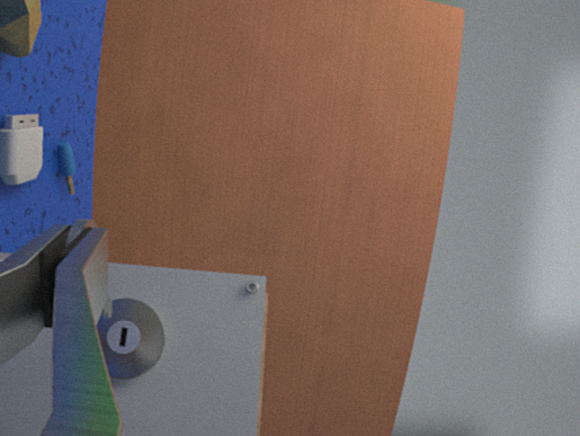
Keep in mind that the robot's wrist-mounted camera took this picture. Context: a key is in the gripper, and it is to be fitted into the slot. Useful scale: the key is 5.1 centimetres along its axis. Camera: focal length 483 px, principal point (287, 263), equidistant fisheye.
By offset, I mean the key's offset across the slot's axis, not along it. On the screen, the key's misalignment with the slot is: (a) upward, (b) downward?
(a) upward
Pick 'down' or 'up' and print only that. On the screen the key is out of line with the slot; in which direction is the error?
up
